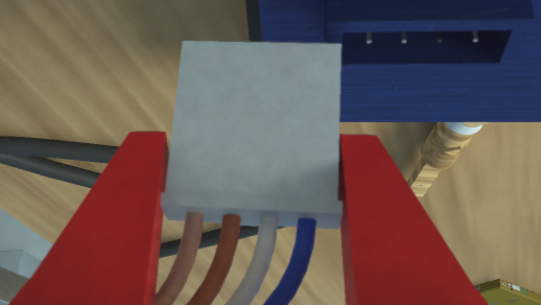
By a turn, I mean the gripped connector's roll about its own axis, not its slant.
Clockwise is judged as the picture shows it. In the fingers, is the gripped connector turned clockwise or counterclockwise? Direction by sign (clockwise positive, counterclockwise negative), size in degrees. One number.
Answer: -4
